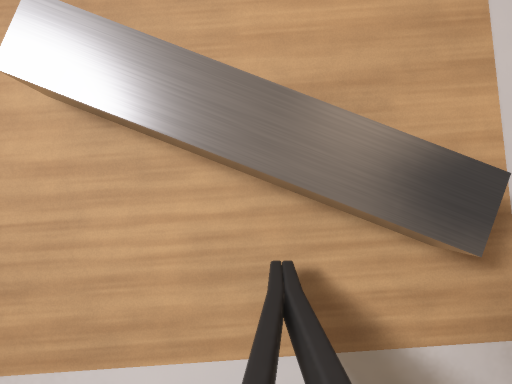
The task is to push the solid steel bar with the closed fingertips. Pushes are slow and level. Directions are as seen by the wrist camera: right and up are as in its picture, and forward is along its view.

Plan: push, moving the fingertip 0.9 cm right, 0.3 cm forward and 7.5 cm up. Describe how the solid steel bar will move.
It slides, and turns counterclockwise by about 25° (seen from above).

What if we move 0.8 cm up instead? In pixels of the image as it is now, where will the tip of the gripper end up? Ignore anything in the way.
[281, 259]

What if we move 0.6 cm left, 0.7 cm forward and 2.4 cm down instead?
[267, 325]

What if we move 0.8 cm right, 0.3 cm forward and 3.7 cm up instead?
[298, 192]

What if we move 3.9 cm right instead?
[369, 277]
